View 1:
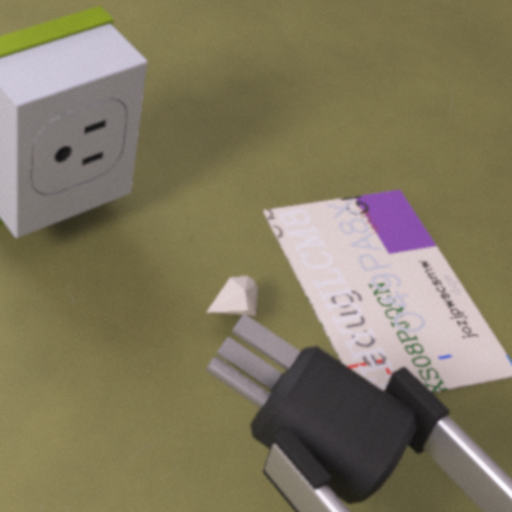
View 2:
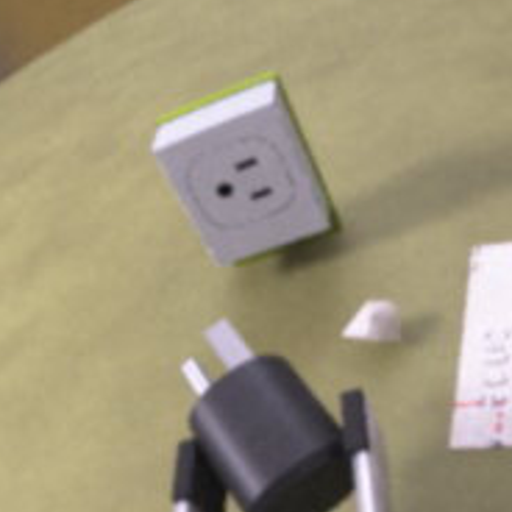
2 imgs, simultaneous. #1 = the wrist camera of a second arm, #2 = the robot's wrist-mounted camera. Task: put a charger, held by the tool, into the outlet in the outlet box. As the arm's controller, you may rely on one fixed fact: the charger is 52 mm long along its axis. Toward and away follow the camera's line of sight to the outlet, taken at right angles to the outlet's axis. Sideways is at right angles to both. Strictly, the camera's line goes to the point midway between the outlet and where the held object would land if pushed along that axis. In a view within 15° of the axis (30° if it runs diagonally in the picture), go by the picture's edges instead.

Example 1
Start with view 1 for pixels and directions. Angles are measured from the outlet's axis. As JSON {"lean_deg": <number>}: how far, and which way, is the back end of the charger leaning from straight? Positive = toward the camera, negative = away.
{"lean_deg": -25}
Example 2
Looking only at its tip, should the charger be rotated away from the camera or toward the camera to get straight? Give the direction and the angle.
Away from the camera, 25°
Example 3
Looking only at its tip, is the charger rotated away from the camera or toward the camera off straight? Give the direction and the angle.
Toward the camera, 25°
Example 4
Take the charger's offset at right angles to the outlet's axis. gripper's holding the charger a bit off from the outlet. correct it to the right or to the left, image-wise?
to the right
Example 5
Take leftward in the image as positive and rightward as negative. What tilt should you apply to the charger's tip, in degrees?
-15°
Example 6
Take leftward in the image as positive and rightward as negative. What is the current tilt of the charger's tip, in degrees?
15°
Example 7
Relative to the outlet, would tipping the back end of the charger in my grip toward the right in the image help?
No
